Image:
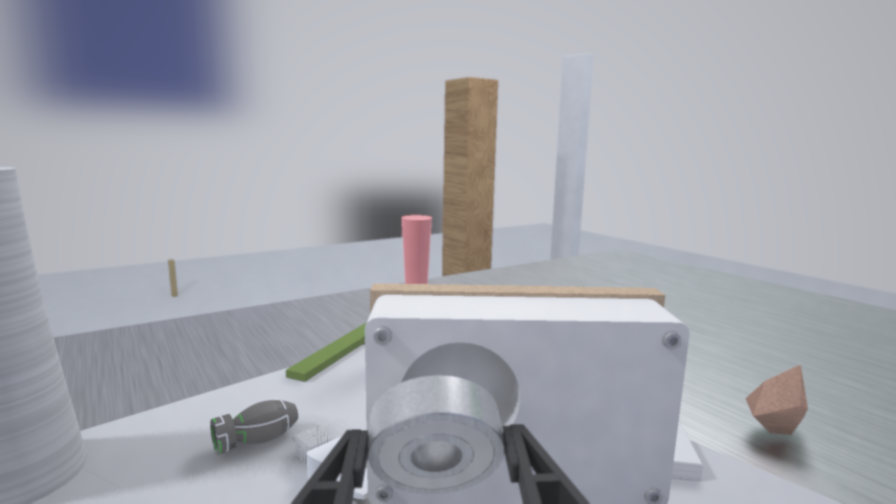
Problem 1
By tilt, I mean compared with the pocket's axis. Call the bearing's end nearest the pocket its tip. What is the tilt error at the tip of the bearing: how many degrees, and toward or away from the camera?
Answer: 23° toward the camera
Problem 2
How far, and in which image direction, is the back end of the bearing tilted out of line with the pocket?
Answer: 3° to the right
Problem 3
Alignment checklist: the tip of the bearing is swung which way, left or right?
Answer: left
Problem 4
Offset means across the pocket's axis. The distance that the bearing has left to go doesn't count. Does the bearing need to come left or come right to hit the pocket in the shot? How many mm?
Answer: Right, 7 mm
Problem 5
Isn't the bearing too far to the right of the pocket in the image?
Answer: No
